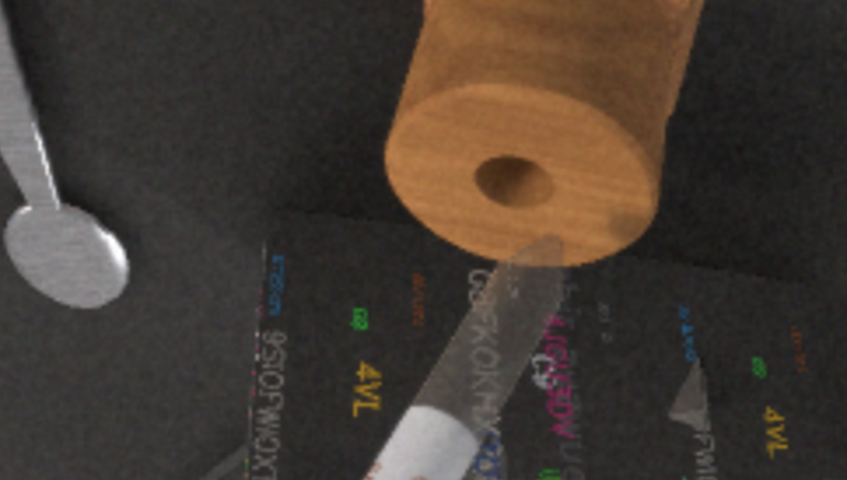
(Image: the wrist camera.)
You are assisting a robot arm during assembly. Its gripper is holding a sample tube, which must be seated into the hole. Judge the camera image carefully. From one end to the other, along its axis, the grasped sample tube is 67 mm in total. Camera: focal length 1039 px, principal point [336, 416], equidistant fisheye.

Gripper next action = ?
Swing the sample tube's tail end 16° to the right, pivoting on its tip. Move the sample tube 7.2 mm to the left and 0.8 mm further from the camera. Then push it straight in.
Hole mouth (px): [514, 183]
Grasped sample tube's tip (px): [554, 240]
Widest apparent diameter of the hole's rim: 82 px
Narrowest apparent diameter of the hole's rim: 51 px
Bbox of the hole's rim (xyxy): [474, 156, 555, 209]
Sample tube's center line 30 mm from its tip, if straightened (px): [519, 429]
